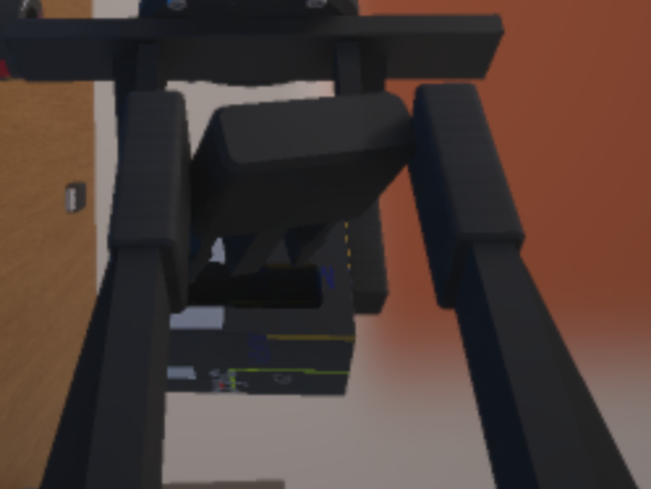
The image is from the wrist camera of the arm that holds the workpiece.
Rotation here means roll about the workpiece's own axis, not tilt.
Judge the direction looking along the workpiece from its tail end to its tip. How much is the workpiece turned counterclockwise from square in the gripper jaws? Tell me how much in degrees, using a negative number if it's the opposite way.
14

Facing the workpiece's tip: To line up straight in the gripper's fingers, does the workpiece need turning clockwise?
no

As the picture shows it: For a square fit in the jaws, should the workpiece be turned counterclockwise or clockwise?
clockwise
